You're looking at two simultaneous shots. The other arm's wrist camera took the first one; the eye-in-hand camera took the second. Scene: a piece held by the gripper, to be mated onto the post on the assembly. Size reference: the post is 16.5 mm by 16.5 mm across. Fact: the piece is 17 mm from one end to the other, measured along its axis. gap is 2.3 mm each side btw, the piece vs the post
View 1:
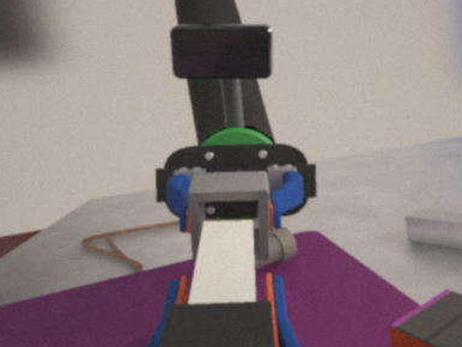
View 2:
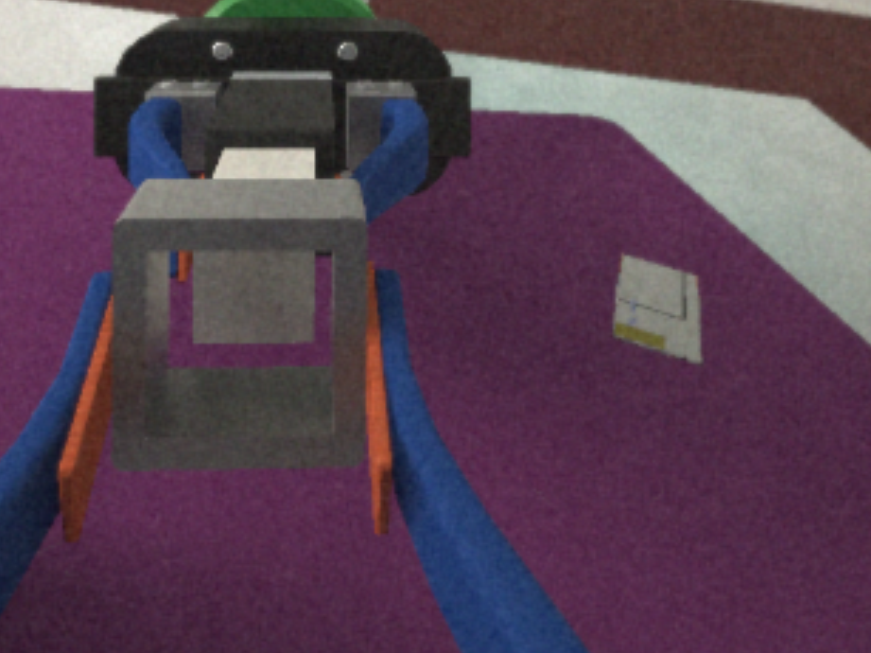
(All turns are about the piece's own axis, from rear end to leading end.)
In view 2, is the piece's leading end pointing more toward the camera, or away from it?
Away

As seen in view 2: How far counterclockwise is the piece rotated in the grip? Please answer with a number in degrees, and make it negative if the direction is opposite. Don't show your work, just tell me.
0
